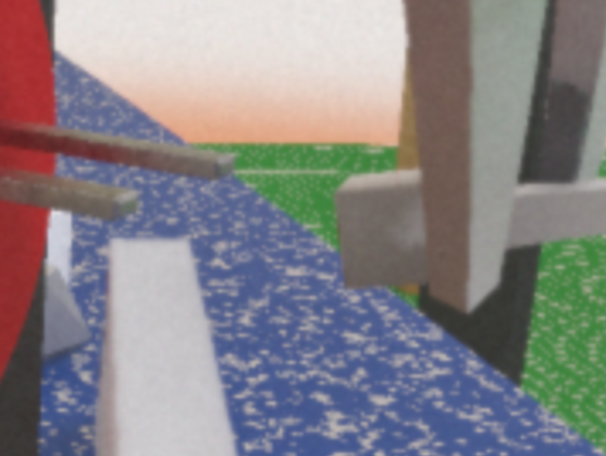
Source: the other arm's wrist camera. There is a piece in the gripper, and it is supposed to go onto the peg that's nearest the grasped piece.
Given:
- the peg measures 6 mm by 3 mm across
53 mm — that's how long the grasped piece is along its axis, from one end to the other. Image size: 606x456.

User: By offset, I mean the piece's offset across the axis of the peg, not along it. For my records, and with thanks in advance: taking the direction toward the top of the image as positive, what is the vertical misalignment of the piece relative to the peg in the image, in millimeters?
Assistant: +2 mm

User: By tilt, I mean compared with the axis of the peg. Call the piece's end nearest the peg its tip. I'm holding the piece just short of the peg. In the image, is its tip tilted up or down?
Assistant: Down

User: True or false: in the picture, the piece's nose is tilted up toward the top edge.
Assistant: False

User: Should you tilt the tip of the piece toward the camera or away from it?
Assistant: away

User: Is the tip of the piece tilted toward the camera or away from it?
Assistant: toward
